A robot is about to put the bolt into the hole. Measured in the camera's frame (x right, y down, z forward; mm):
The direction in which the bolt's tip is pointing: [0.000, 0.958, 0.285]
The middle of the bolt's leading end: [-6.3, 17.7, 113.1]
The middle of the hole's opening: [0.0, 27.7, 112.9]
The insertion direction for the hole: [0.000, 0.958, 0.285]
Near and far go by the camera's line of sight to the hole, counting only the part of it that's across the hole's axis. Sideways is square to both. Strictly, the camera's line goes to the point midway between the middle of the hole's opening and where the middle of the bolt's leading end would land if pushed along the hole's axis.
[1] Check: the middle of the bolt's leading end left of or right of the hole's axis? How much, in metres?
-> left, 0.006 m
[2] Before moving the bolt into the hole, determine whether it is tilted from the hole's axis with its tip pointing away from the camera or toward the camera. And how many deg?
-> 0°
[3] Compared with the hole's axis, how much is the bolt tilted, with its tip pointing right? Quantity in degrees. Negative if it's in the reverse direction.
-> 0
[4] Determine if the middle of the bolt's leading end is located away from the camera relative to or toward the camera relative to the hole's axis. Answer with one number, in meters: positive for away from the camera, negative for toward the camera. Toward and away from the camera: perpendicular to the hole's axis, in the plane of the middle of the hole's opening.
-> +0.003
